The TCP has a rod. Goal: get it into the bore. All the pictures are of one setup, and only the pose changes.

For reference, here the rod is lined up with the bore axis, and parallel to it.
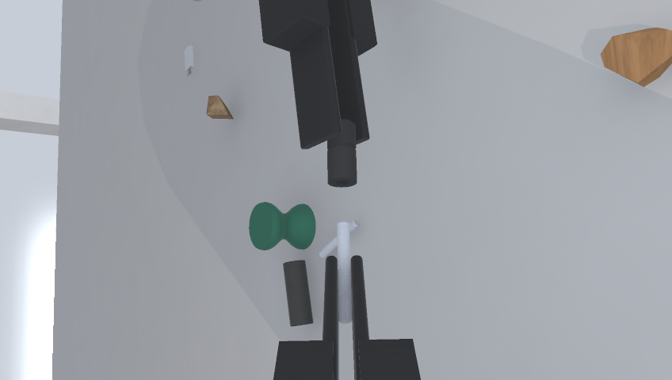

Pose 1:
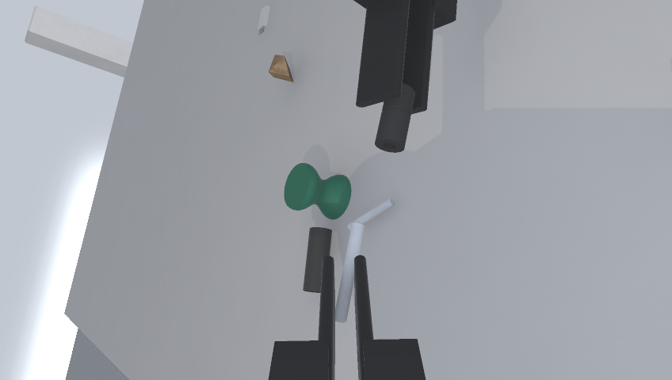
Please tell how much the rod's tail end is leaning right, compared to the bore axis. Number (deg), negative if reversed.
2
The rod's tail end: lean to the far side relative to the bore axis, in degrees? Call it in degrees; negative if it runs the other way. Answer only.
-1
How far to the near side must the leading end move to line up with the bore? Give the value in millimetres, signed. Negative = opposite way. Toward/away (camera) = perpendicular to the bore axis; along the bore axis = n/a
7.7
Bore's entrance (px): (389,146)
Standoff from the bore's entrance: 28.3 mm

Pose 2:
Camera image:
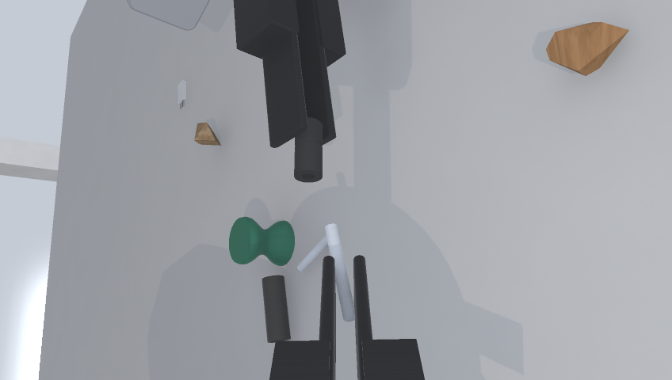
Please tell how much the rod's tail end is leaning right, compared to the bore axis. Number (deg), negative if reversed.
10
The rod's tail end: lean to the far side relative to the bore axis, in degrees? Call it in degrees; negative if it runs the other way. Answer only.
-1
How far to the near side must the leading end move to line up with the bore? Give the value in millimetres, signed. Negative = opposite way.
-0.9
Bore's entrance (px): (308,176)
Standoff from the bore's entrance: 19.8 mm
